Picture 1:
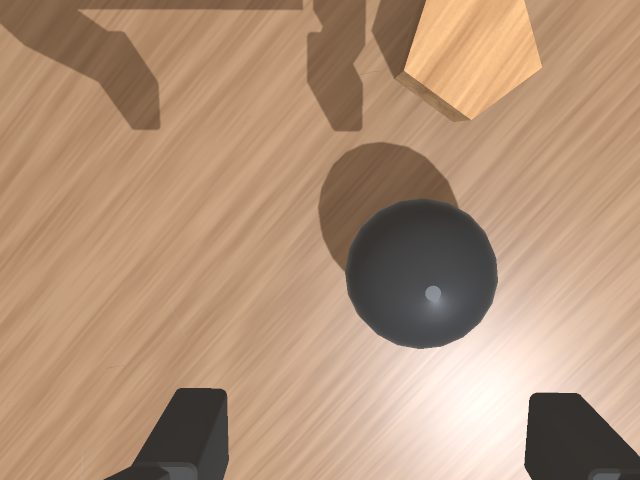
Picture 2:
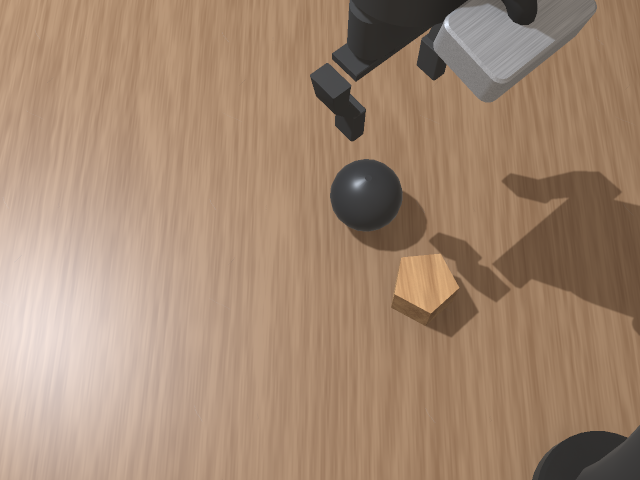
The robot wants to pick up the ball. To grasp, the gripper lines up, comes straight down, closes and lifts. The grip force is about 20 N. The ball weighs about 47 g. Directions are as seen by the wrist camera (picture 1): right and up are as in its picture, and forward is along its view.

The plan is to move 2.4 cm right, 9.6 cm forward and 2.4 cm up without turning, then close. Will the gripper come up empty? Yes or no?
No
